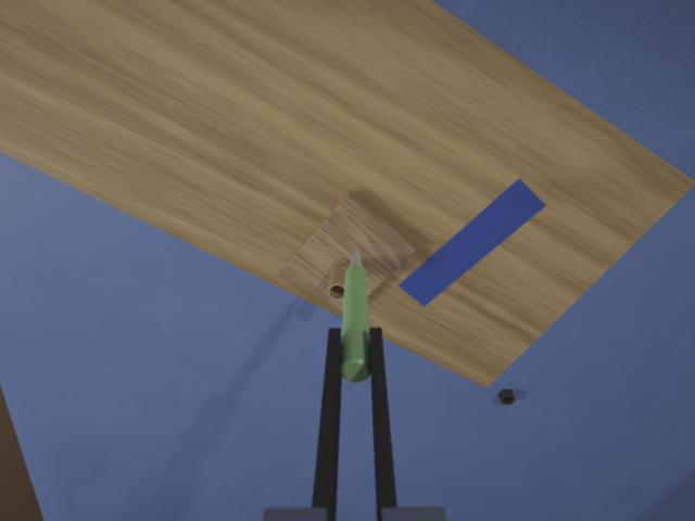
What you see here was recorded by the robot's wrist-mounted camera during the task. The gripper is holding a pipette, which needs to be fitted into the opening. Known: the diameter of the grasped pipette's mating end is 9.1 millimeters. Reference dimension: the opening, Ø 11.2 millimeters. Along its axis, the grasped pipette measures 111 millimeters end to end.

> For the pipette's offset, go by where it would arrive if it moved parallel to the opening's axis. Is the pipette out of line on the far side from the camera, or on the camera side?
On the camera side, 42.1 mm.
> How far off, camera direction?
42.1 mm too close to the camera.
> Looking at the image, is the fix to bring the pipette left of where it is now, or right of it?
The fix is to bring it left.
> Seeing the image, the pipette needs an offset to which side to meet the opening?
The left
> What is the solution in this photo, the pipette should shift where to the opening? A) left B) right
A
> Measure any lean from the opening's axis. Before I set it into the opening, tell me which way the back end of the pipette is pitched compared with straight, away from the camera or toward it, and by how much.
Toward the camera by 3°
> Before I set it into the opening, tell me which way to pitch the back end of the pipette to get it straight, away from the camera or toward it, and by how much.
Away from the camera by 3°
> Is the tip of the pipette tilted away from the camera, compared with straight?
Yes
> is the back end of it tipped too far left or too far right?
right
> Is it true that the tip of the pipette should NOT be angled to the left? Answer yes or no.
yes
